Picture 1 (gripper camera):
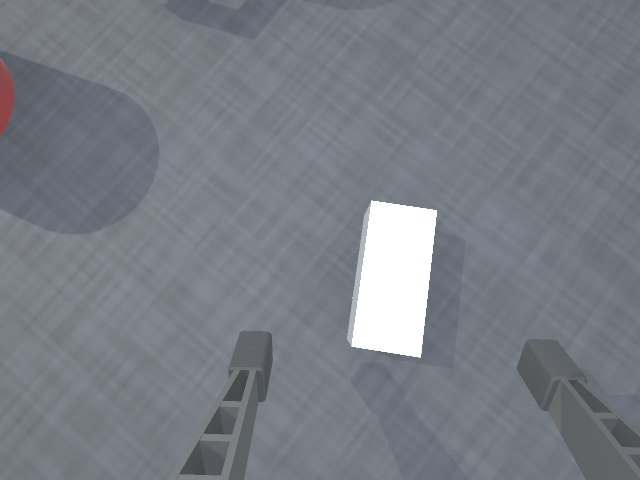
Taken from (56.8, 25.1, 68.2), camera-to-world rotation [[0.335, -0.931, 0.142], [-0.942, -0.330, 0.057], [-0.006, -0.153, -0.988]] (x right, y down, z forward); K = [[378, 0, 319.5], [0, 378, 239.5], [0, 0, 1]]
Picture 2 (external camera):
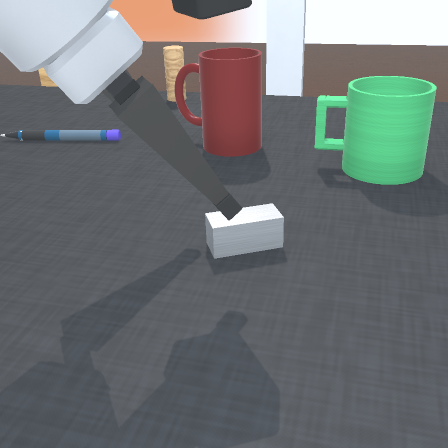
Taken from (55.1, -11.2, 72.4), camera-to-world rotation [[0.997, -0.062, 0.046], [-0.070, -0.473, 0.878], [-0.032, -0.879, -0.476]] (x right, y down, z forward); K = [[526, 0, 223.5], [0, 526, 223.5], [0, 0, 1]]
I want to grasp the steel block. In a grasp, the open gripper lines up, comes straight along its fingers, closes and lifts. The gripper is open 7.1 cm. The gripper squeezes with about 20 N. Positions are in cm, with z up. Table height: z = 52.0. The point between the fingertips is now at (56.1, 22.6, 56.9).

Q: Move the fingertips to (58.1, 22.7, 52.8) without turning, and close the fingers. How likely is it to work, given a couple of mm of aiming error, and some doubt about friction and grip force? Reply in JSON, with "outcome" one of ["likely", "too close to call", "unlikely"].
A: {"outcome": "likely"}
